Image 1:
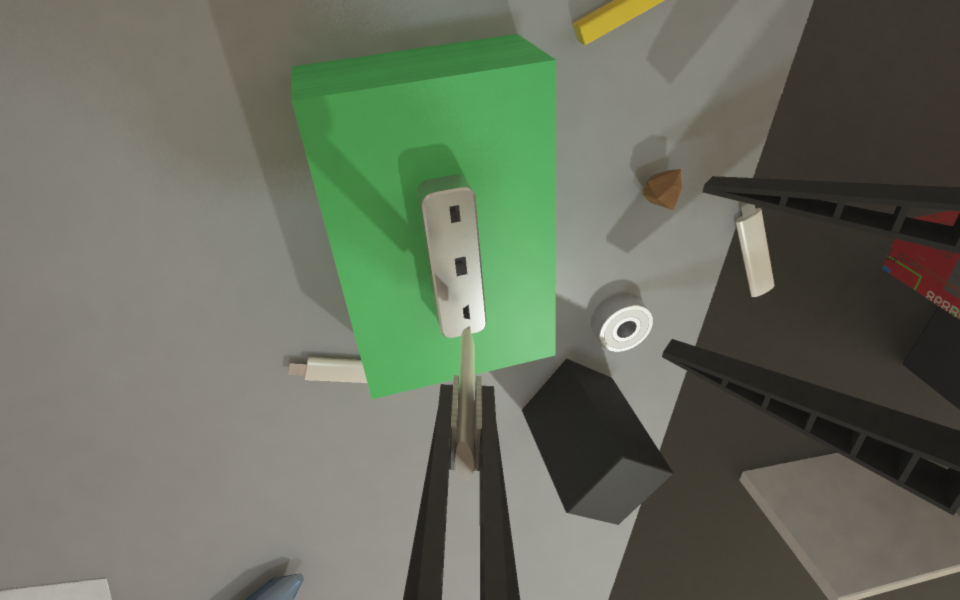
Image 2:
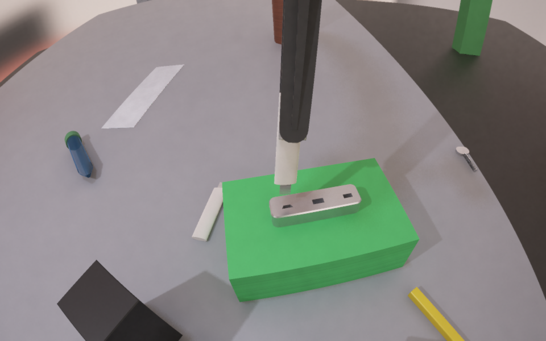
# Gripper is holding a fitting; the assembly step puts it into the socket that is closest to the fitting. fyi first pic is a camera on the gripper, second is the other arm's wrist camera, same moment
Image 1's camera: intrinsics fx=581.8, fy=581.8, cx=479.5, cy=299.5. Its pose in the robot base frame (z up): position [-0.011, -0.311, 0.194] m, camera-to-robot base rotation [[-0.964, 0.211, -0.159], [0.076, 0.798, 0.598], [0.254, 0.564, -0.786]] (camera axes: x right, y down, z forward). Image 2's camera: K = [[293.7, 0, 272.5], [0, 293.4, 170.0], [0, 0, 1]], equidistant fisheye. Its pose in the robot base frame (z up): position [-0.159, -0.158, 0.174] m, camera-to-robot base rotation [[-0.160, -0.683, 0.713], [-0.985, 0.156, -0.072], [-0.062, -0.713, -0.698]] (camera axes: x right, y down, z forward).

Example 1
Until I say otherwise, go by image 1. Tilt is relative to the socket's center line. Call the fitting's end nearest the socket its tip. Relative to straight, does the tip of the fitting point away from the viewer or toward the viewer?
away

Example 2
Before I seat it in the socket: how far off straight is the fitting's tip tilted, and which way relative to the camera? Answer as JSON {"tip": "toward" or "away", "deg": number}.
{"tip": "away", "deg": 11}

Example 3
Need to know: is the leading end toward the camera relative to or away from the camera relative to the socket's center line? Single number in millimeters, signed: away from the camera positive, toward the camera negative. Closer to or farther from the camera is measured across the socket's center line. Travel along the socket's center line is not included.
0.6

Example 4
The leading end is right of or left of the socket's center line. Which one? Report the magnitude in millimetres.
2.3 mm left

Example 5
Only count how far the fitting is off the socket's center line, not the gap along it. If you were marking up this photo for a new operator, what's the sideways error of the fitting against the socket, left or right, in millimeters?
Left, 2.3 mm

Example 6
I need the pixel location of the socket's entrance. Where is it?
[466, 312]

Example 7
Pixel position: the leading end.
[468, 333]

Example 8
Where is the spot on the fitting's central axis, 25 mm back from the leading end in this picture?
[467, 374]

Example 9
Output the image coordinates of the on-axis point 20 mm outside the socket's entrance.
[479, 345]

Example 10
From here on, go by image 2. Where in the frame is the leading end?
[284, 193]

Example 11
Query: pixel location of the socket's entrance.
[287, 206]

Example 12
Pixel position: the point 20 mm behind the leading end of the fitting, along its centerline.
[286, 165]

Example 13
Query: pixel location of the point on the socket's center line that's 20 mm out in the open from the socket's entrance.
[286, 185]

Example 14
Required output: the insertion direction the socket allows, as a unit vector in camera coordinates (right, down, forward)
[0.06, 0.71, 0.70]

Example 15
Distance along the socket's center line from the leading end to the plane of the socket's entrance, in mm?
10.8 mm

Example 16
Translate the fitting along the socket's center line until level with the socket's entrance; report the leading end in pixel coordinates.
[285, 204]

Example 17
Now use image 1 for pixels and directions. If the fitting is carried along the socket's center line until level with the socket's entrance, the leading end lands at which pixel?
[461, 316]
